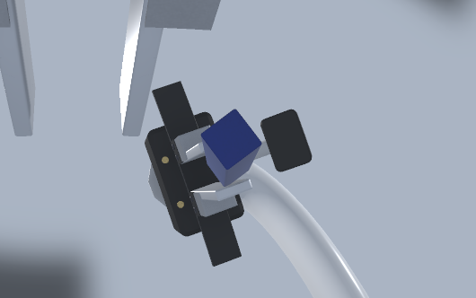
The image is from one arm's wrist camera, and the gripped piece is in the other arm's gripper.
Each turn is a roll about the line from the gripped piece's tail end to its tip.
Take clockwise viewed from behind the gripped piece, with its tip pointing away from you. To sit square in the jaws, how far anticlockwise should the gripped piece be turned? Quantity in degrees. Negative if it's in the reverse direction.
17
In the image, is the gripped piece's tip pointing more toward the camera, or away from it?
toward
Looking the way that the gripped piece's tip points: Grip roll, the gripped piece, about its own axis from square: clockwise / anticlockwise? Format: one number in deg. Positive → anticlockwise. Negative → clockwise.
-17
